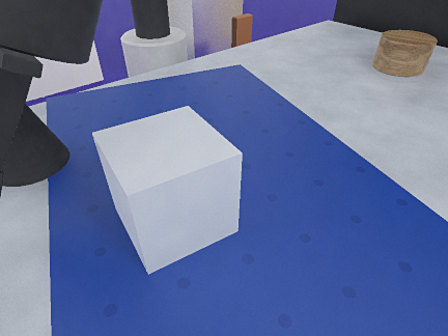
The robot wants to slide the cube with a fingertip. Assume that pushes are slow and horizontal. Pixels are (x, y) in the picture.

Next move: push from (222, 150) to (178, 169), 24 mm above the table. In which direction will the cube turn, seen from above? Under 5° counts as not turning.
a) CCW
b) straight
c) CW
a
